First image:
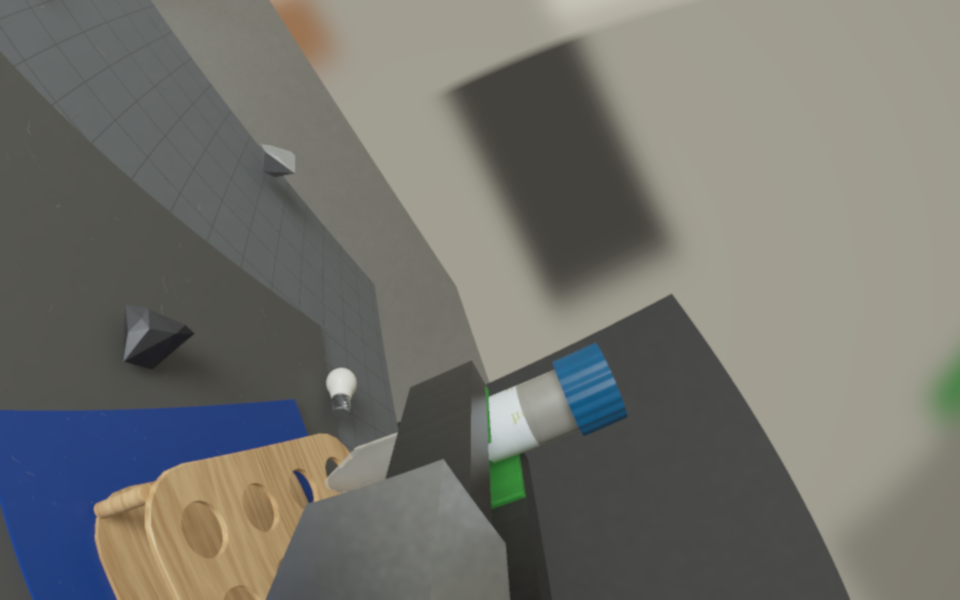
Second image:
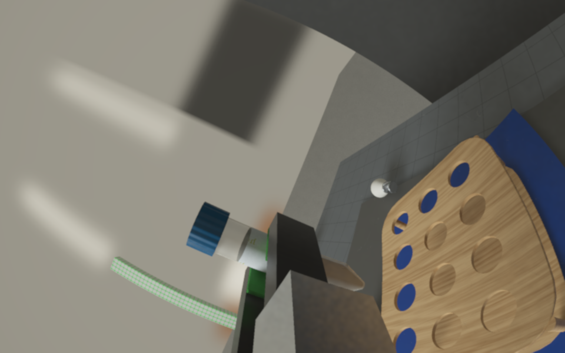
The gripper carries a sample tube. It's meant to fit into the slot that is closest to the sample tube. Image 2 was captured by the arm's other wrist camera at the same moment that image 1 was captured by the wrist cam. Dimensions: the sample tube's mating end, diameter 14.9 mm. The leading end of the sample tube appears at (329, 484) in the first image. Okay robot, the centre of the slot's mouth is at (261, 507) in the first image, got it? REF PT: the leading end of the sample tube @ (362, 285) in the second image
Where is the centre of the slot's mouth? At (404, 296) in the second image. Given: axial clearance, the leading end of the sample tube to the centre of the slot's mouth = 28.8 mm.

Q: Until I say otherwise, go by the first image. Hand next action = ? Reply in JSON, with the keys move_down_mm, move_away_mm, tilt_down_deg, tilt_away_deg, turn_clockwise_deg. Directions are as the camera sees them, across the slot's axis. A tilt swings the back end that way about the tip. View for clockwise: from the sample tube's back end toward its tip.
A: {"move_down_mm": 0.3, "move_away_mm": 0.7, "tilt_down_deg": -2, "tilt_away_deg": 3, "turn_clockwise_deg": 0}
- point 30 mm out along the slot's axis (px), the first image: (334, 484)
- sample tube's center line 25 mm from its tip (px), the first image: (405, 461)
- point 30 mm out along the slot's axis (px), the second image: (360, 283)
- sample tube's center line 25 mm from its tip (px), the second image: (317, 271)
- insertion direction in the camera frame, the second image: [0.90, 0.43, 0.12]
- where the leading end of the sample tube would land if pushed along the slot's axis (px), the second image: (404, 298)
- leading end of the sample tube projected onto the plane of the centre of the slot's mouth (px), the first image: (259, 507)
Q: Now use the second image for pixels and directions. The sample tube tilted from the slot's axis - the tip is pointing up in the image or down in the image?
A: up
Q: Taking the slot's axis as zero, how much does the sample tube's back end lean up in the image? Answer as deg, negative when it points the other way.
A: -2
